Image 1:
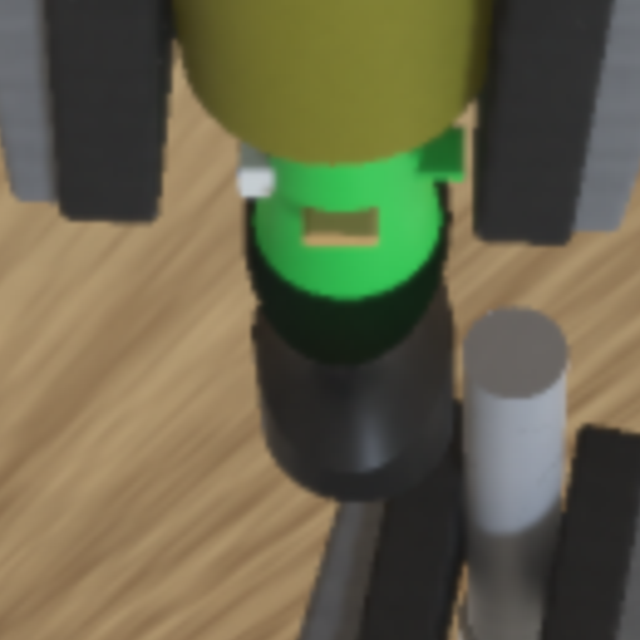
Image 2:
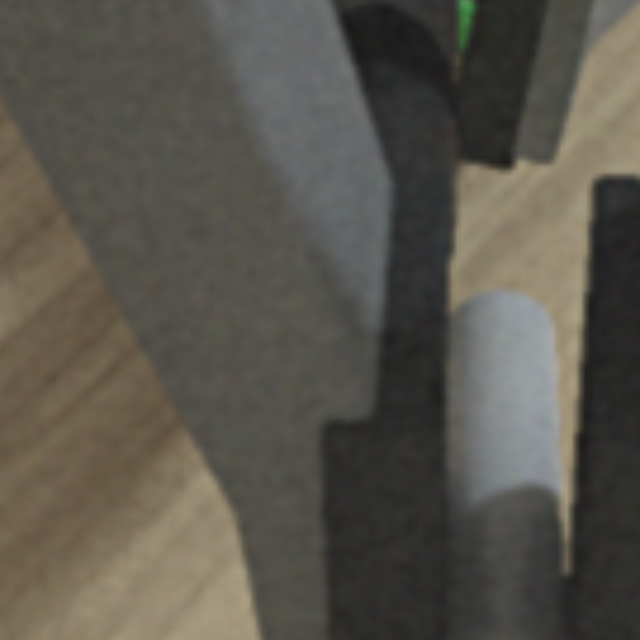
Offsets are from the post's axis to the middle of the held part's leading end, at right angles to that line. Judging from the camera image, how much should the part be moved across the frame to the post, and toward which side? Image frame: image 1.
11.4 mm toward the right
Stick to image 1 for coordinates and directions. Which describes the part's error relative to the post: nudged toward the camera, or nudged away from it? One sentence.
It's nudged toward the camera.
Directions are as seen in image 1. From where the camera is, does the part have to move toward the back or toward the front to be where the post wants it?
back
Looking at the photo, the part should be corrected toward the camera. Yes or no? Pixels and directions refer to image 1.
No
